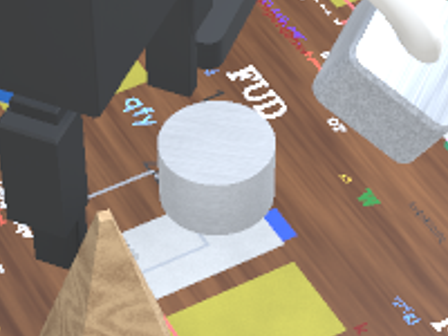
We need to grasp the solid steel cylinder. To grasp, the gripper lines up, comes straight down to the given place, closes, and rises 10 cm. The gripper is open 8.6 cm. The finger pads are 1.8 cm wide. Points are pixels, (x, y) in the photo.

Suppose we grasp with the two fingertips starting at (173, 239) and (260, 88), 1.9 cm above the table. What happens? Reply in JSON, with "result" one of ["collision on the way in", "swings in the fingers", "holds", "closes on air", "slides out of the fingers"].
{"result": "holds"}
